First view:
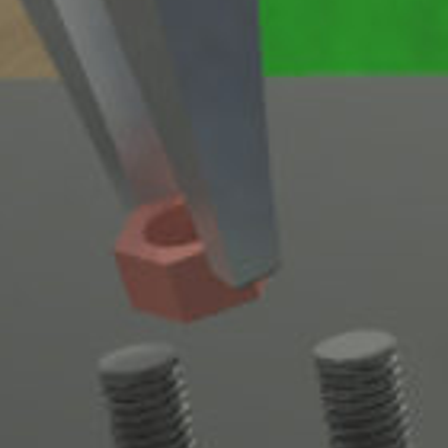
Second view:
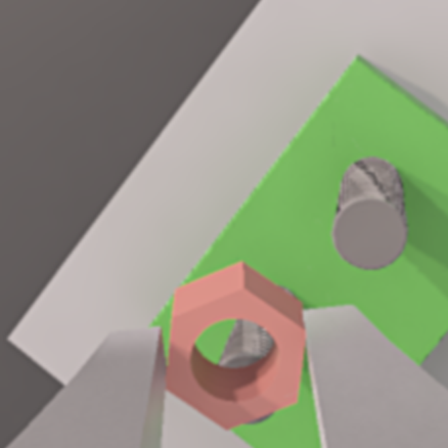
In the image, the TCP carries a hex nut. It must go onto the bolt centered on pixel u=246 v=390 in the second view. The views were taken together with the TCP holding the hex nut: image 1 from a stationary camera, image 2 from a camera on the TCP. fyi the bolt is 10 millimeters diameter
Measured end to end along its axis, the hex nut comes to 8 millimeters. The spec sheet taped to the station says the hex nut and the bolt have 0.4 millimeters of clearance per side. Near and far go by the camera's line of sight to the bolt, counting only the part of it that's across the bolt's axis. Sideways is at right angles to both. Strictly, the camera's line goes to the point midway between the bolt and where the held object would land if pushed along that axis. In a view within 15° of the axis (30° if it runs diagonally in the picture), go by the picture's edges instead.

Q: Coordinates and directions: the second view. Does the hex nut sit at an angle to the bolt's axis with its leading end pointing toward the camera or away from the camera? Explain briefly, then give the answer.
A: Leading end at (234, 328)
10 mm back along its center line: (235, 366)
If it were straight, that would be at (223, 354)
The difference has a component of 7.2 px away from the camera
At about 8.22 px/mm, that's 7.2 / 8.22 = 0.9 mm
Its tail end leans asin(0.9 / 10) = 5° that way, so its leading end points toward the camera
So: toward
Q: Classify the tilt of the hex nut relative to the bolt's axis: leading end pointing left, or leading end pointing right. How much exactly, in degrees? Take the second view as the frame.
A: left, 11°
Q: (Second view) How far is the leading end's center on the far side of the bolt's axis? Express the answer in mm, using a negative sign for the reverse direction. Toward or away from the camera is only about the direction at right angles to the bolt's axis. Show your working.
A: The second view: leading end at (234, 328), bolt at (246, 390)
The first view: leading end at (206, 283), bolt at (137, 357)
Let g be the gap along the axis, d the offset away from the second view's camera, and s the offset to the right in the second view
s ≈ -4.3 mm
In the second view it looks -6.5 mm out along the axis: 0.36 g + 0.93 d + 0.04 s = -6.5
In the first view it looks 7.0 mm out along the axis: 0.94 g + 0.04 d - 0.33 s = 7.0
Solving: g = 6.3 mm, d = -9.3 mm
So: -9.3
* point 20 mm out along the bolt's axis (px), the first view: (104, 198)
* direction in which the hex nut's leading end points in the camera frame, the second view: [0.00, -0.20, 0.98]
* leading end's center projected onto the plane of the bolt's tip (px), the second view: (240, 314)
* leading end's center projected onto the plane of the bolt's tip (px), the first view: (216, 333)
